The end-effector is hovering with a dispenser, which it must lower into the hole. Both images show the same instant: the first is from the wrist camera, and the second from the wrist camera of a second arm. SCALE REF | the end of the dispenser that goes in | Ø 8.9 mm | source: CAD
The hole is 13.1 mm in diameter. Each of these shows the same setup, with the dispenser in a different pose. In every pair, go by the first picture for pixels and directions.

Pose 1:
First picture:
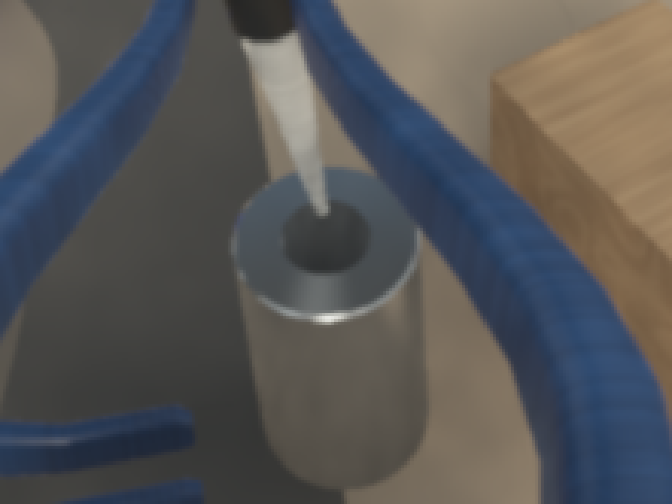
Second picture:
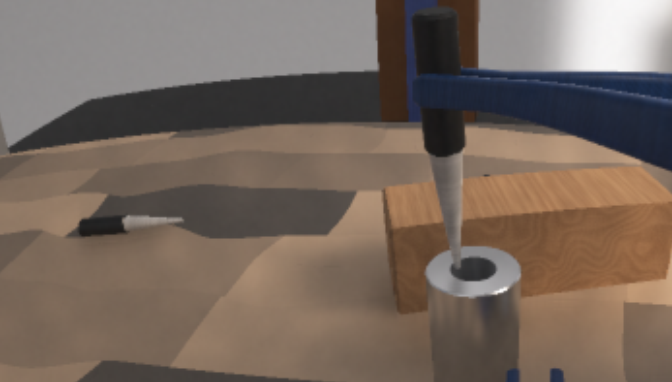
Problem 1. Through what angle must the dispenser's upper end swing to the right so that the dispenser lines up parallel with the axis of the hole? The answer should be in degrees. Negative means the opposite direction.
6.3
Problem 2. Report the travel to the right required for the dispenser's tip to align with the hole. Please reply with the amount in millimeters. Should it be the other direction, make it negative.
0
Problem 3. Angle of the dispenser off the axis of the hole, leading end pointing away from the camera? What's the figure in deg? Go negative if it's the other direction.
-2.0
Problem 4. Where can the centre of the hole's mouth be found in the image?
(325, 236)

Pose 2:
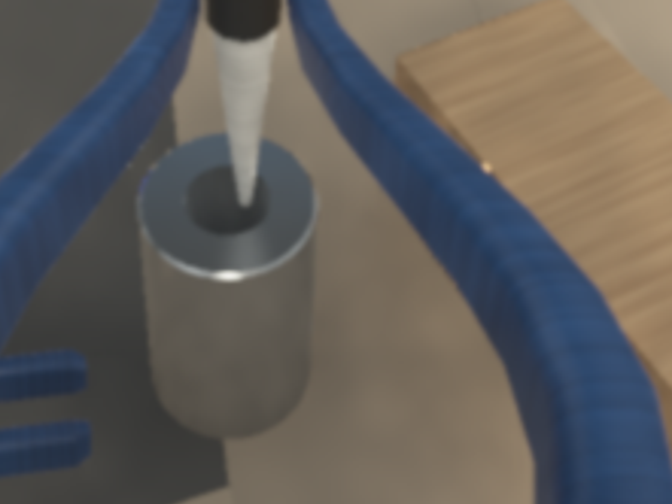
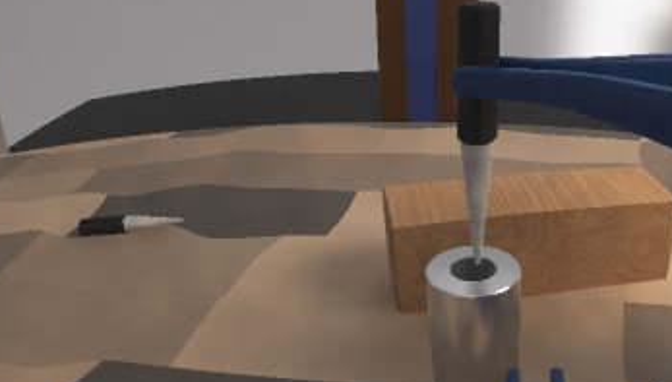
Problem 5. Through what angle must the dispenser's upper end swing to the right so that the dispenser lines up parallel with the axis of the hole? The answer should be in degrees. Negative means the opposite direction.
0.0
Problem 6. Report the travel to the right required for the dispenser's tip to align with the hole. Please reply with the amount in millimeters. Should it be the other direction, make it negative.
-3
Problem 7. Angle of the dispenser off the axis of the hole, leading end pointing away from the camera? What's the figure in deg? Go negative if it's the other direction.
0.0
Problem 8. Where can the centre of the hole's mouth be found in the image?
(227, 199)

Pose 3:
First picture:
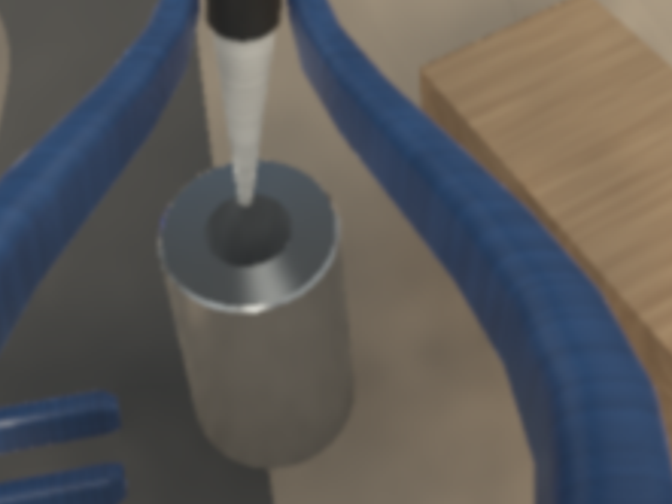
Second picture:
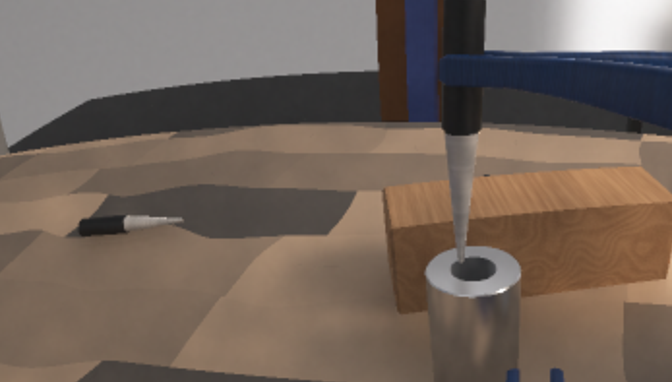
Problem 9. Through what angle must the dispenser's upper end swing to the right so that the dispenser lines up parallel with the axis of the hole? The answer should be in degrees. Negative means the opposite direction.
-5.6
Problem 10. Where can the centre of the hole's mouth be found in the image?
(248, 229)

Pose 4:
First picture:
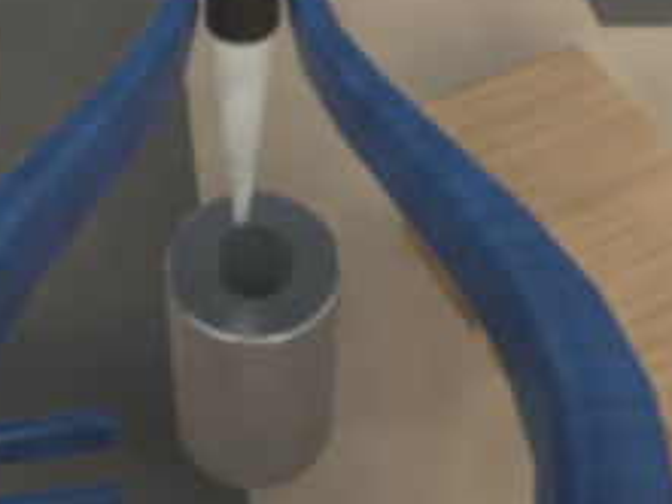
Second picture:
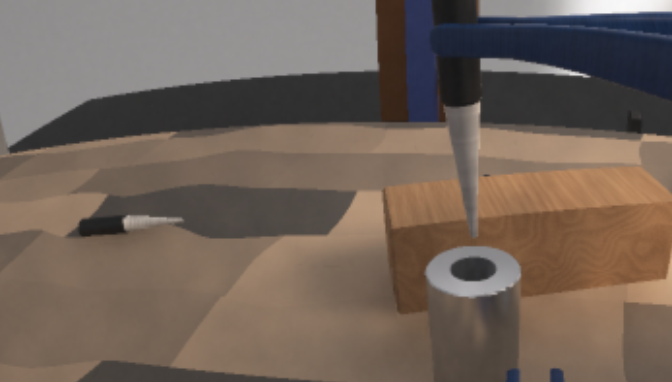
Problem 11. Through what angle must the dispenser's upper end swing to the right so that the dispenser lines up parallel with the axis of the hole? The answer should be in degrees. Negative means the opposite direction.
-0.7
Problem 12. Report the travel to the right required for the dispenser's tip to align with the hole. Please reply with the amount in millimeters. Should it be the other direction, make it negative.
2
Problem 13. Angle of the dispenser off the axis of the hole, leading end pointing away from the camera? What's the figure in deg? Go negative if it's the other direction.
-4.7
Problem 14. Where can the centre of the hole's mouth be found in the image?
(254, 261)
